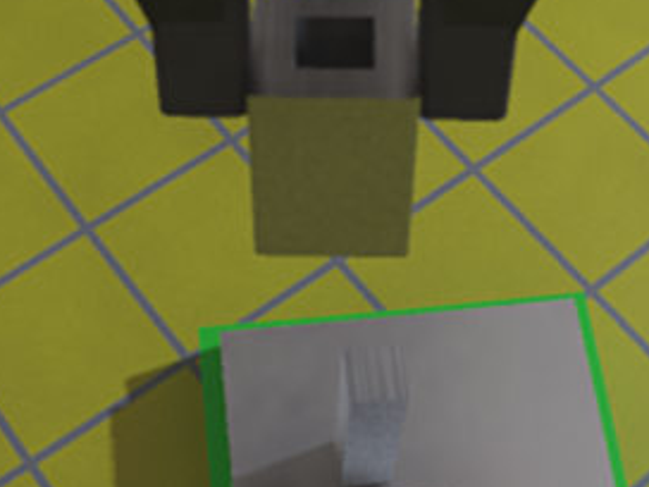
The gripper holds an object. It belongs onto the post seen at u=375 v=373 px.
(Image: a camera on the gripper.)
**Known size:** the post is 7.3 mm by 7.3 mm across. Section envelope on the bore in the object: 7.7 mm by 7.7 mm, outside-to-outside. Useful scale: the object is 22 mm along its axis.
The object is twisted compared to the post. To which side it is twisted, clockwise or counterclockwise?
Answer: Clockwise
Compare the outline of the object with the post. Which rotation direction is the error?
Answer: Clockwise
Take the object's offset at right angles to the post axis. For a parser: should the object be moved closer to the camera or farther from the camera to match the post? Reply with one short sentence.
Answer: It should be moved closer to the camera.
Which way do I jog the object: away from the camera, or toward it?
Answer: toward
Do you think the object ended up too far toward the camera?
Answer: No
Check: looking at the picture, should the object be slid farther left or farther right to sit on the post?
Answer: Farther right
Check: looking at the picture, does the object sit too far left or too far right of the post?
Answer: Too far left
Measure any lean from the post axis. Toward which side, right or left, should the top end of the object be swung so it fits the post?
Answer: right
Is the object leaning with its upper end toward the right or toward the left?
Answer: Its upper end is leaning toward the left.
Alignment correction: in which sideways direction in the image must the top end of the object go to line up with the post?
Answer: Right
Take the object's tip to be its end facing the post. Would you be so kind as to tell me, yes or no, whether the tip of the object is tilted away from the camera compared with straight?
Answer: No
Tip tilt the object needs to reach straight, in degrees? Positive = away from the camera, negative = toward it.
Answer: +12°
